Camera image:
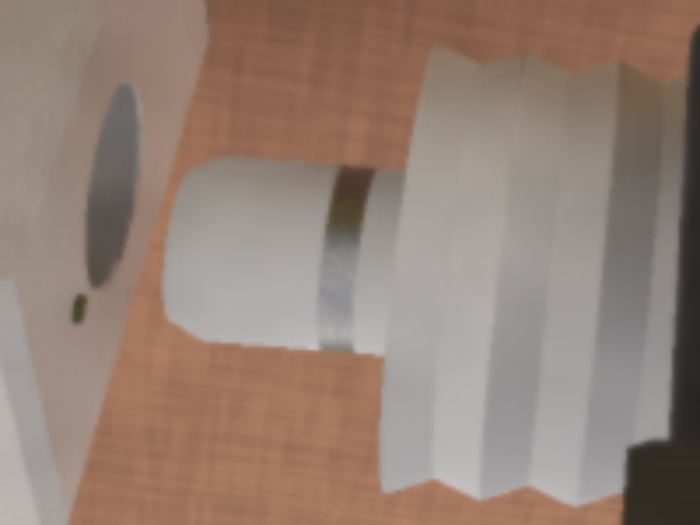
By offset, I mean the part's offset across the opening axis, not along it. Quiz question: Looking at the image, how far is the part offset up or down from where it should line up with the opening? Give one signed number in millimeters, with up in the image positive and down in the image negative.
-3.6 mm

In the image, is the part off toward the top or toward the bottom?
Bottom

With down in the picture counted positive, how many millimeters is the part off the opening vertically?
3.6 mm

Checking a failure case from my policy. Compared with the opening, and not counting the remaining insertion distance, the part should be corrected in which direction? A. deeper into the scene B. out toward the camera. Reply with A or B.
A

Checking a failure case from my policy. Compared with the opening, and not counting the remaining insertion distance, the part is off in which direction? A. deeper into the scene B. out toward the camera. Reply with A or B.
B

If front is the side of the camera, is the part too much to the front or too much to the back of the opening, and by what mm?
Too much to the front, 2.4 mm.
